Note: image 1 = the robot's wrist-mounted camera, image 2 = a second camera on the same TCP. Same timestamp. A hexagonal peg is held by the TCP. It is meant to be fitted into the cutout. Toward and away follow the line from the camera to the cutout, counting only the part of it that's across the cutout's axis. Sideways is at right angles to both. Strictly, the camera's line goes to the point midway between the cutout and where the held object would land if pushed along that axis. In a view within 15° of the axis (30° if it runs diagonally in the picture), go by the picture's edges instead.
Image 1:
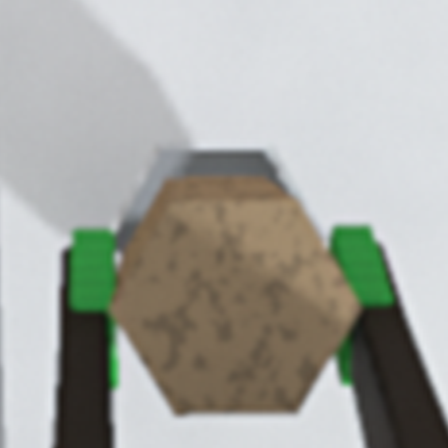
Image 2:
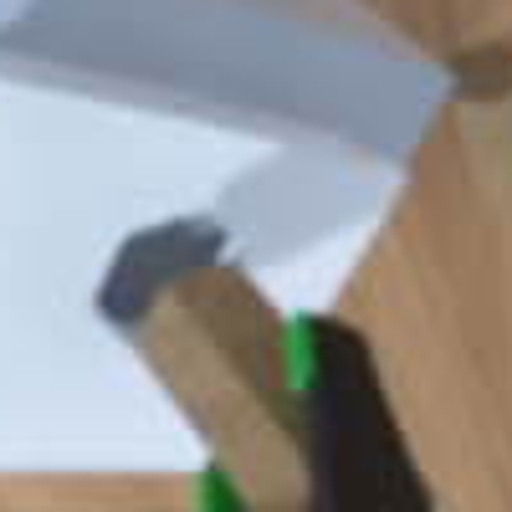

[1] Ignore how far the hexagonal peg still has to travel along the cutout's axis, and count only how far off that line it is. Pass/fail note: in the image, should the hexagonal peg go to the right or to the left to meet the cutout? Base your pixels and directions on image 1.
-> To the right

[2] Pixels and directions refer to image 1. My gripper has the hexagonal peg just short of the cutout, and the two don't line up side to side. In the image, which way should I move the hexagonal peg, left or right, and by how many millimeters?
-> Right, 1.2 mm

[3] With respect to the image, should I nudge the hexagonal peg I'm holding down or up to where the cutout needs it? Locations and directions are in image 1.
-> up

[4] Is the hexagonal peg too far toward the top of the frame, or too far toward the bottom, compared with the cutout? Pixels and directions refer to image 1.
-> Too far toward the bottom

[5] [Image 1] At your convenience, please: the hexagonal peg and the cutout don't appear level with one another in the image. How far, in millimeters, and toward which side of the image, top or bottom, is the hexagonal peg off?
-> Toward the bottom, 1.4 mm

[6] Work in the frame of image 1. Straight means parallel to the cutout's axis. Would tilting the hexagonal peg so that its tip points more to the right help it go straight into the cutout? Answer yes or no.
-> no
